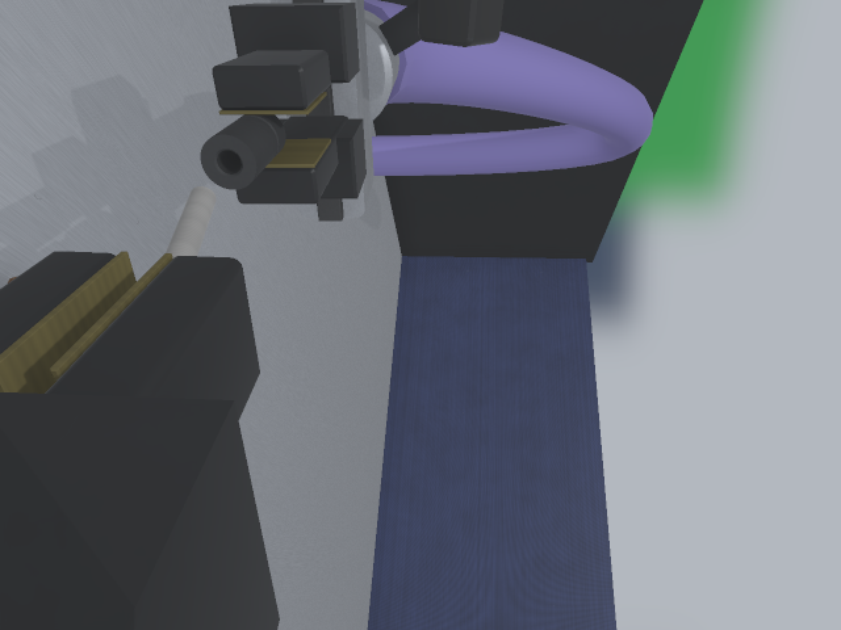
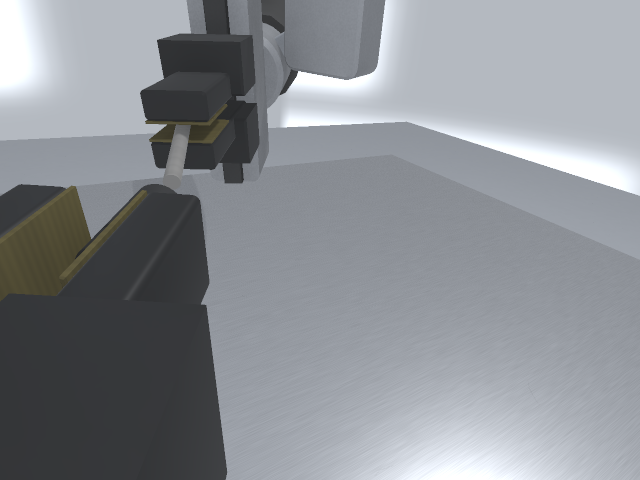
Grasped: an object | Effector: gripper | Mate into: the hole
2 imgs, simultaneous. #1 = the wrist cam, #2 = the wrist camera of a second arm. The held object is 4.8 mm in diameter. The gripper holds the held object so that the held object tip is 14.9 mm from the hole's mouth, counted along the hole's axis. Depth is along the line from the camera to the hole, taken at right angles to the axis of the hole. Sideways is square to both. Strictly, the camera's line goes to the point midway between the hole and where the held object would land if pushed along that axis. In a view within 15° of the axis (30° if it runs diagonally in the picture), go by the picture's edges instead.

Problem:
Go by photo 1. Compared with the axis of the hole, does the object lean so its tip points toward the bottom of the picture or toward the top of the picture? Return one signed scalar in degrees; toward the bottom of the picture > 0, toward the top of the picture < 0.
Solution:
-12
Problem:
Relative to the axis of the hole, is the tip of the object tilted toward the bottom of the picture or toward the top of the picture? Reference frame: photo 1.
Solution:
up
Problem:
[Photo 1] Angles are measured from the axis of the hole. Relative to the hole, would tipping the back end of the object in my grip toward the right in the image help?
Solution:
No
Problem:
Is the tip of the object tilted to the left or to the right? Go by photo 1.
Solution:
The tip is tilted to the left.
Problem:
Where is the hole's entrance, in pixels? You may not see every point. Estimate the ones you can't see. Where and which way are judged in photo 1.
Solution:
x=228, y=163
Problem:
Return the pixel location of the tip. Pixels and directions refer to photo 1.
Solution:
x=203, y=197
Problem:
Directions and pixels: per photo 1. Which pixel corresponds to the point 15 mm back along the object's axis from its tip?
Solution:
x=185, y=243
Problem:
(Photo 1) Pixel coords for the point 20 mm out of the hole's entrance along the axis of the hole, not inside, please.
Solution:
x=192, y=194
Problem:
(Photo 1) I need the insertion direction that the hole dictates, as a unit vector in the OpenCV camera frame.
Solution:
[0.01, -0.53, 0.85]
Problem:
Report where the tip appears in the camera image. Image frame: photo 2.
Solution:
x=171, y=182
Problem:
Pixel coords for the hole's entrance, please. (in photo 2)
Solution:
x=160, y=206
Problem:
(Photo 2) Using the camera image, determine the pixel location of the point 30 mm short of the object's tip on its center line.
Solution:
x=181, y=136
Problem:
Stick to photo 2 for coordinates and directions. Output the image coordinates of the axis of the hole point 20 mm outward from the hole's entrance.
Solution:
x=185, y=174
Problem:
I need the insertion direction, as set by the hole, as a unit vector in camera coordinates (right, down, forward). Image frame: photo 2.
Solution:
[-0.02, 0.53, -0.85]
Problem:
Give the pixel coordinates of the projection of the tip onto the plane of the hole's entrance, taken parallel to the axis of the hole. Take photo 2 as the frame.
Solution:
x=150, y=207
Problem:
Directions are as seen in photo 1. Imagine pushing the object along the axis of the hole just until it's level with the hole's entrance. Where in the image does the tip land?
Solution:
x=228, y=173
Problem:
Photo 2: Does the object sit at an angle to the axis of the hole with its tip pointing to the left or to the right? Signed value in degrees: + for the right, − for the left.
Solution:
14
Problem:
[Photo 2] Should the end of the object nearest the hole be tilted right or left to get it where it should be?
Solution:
left
